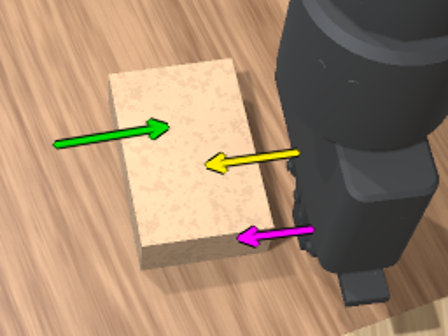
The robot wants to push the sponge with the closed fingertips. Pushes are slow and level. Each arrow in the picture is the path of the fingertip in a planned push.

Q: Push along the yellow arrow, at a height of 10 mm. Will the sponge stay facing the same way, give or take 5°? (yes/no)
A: yes
